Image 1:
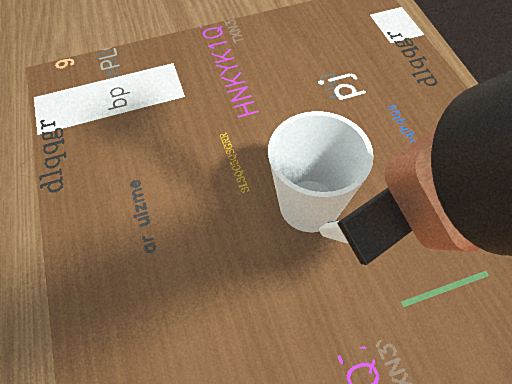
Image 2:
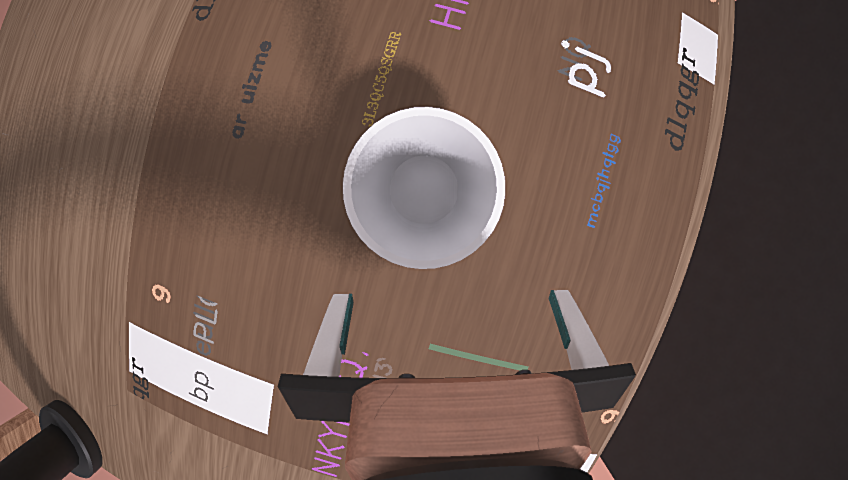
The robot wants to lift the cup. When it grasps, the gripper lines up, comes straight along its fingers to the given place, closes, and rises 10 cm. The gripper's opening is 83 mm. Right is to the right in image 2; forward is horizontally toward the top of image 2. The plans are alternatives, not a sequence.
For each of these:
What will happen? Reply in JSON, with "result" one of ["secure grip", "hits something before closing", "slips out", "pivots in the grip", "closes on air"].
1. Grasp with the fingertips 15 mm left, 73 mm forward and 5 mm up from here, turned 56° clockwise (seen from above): {"result": "closes on air"}
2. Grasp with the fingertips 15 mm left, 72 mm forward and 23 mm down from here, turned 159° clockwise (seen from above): {"result": "slips out"}
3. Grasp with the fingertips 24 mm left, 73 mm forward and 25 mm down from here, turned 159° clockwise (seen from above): {"result": "slips out"}
